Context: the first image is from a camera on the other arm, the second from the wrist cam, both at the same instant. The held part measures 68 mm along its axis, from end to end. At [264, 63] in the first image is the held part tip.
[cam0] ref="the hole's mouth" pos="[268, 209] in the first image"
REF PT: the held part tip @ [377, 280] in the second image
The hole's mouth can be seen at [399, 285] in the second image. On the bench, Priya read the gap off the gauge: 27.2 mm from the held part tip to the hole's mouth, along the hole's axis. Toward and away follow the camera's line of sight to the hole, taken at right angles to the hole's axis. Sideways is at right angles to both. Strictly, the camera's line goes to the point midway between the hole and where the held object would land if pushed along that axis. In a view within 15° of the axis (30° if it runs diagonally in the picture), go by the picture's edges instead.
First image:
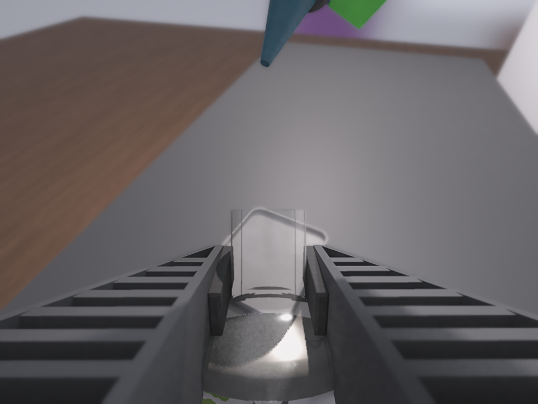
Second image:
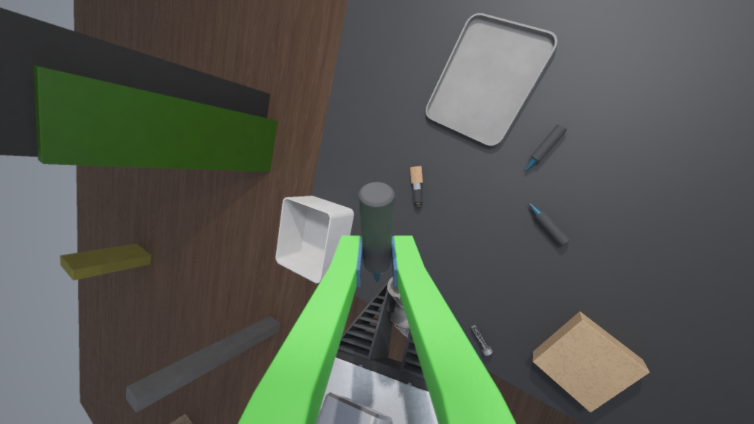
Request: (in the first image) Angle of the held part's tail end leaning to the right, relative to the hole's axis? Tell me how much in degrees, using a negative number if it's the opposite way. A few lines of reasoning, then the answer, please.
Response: Tip at [264, 63]
10 mm back along its center line: [282, 20]
If it were straight, that would be at [264, 11]
The difference has a component of 17.7 px to the right
At about 5.25 px/mm, that's 17.7 / 5.25 = 3.4 mm
Its tail end leans asin(3.4 / 10) = 20° that way, so its tip points to the left
Final answer: 20
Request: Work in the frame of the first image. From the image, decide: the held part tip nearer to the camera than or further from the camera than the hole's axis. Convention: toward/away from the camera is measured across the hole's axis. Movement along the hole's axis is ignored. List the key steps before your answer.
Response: The first image: tip at [264, 63], hole at [268, 209]
The second image: tip at [377, 280], hole at [399, 285]
Let g be the gap along the axis, d the offset away from the first image's camera, and s the offset to the right in the first image
s ≈ -0.7 mm
In the first image it looks 27.3 mm out along the axis: 1.0 g - 0.01 d = 27.3
In the second image it looks -8.6 mm across the axis (right is positive): 0.77 d + 0.64 s = -8.6
Solving: g = 27.2 mm, d = -10.6 mm
Final answer: Nearer
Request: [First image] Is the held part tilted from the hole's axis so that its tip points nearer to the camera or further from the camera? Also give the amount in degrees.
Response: Nearer, 9 degrees
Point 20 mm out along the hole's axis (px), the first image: [268, 119]
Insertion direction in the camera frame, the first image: [0.00, 1.00, -0.03]
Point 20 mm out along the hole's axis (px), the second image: [388, 270]
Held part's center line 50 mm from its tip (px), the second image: [376, 222]
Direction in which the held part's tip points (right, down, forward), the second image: [0.00, 0.69, 0.73]
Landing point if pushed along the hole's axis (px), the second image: [393, 300]
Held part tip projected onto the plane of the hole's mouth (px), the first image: [265, 209]
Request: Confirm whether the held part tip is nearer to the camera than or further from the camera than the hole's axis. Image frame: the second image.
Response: Nearer
